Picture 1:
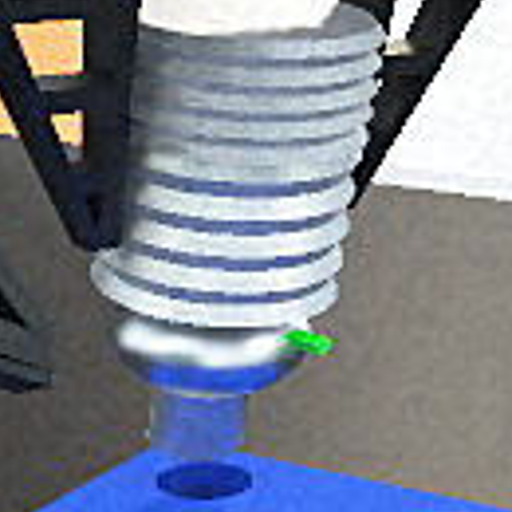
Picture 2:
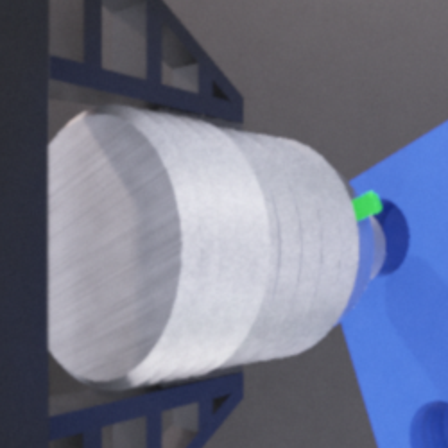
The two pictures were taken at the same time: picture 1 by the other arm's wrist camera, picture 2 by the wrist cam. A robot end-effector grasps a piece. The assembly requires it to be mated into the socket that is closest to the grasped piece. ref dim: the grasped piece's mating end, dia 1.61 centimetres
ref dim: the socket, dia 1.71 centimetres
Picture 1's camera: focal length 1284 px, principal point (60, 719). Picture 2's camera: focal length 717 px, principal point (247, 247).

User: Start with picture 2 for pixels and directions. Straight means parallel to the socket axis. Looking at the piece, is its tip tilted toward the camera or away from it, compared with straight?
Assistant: away
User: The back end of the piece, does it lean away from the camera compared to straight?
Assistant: No
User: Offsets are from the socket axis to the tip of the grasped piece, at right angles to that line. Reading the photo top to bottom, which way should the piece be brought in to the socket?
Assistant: Toward the top
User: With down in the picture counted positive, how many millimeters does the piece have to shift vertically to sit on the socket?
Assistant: -2 mm
